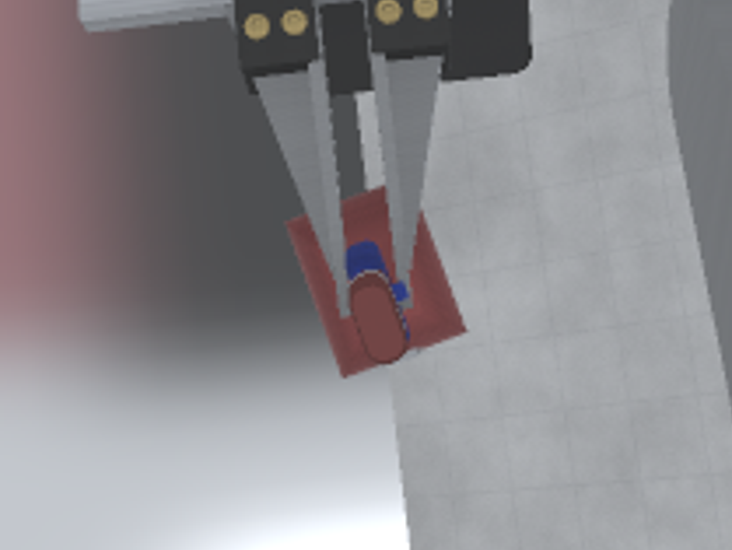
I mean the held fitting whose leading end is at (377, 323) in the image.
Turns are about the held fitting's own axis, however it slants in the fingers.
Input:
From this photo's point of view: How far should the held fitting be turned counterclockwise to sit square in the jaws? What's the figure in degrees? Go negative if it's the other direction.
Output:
-13.5
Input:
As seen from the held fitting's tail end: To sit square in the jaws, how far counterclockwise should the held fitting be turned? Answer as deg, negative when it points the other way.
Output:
13.5
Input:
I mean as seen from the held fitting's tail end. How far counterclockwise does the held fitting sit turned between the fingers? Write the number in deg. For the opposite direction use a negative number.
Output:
-13.5
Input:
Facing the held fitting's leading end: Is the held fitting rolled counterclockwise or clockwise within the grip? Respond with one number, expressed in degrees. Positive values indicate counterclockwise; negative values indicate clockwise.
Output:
13.5
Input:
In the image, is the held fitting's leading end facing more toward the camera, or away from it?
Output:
toward
